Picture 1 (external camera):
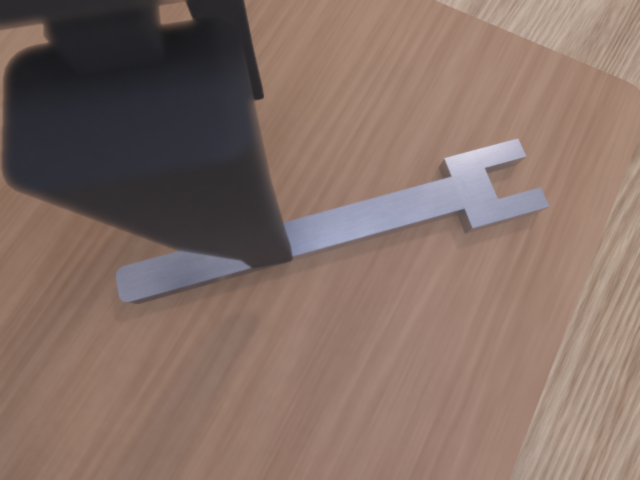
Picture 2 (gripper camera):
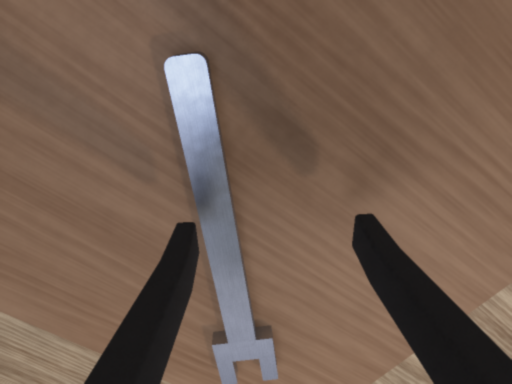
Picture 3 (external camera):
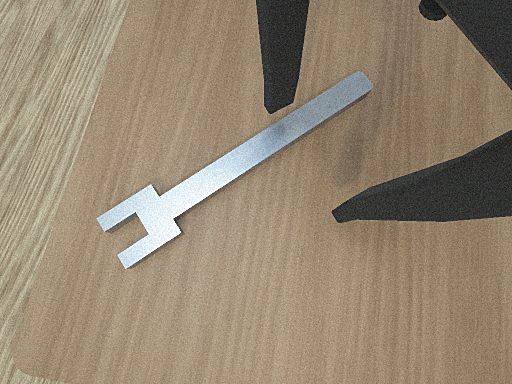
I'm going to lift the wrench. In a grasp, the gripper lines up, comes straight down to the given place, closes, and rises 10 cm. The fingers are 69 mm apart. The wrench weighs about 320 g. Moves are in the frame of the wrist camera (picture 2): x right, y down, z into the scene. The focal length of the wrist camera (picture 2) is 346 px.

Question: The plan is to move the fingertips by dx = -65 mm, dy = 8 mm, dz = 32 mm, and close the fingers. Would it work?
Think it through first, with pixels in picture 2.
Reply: Open fingertips: (86, 245) and (216, 239)
Their height above the table: 5 mm
Way in: a finger hits the wrench at (228, 230).
Answer: No
